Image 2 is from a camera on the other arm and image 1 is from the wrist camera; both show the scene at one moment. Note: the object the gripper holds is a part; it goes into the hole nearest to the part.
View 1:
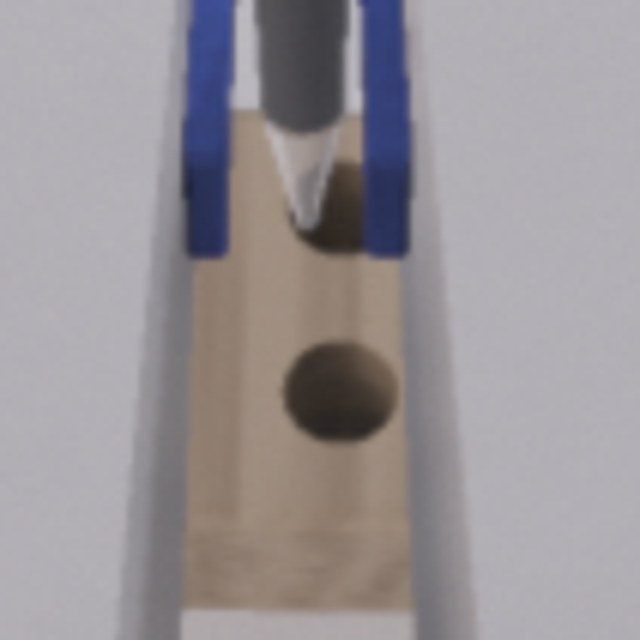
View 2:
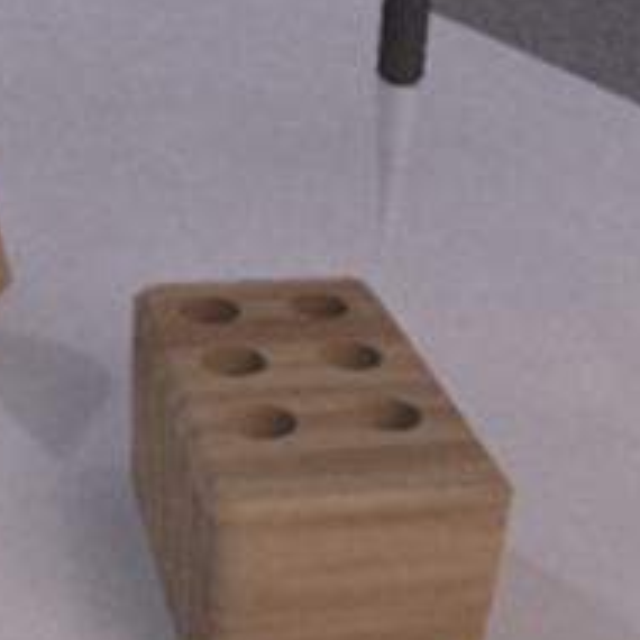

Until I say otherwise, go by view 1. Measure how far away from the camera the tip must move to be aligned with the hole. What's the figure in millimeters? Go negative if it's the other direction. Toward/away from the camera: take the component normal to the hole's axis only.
-4
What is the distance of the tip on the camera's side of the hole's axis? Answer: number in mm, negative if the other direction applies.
-4
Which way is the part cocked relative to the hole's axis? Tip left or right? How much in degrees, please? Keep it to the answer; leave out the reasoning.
0°
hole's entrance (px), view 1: [340, 392]
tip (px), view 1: [306, 223]
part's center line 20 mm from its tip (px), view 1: [303, 103]
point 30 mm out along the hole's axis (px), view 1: [346, 260]
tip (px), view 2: [383, 237]
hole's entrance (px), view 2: [386, 414]
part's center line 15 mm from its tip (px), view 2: [395, 122]
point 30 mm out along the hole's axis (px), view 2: [411, 206]
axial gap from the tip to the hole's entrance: 27 mm
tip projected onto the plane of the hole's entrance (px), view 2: [363, 426]
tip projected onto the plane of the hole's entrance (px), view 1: [306, 345]
